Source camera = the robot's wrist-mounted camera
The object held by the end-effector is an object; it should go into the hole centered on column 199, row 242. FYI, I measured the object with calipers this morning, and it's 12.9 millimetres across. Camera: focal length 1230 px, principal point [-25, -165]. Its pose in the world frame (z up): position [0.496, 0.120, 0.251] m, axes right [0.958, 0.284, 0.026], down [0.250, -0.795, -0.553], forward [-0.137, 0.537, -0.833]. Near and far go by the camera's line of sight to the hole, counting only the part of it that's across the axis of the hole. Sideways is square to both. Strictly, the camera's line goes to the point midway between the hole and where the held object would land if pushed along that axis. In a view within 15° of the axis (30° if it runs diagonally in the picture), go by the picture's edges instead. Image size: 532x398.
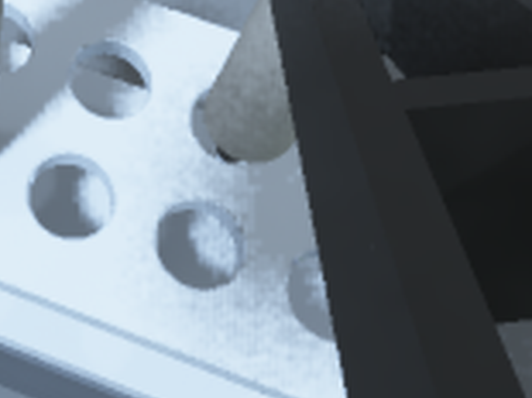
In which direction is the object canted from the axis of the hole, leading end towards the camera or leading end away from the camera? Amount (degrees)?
1° away
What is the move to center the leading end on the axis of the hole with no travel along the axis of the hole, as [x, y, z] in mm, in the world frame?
[0.3, -9.4, 0.0]
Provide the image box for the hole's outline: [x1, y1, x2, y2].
[156, 198, 243, 288]
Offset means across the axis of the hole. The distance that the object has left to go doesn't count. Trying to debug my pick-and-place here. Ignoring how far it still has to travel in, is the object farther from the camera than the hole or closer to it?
Farther
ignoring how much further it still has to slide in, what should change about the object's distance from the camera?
make it closer
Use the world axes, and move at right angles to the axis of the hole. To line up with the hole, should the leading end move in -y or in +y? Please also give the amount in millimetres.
9.4 mm -y
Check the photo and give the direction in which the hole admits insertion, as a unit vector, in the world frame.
[0.00, 0.00, -1.00]
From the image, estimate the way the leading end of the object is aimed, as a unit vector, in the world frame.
[-0.01, 0.02, -1.00]
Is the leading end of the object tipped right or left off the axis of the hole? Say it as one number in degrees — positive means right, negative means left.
-1
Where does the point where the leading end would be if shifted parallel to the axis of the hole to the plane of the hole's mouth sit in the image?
[209, 184]
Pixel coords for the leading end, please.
[223, 160]
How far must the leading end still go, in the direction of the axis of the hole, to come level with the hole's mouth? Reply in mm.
11.4 mm
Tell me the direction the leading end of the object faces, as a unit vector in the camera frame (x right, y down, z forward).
[-0.03, 0.54, 0.84]
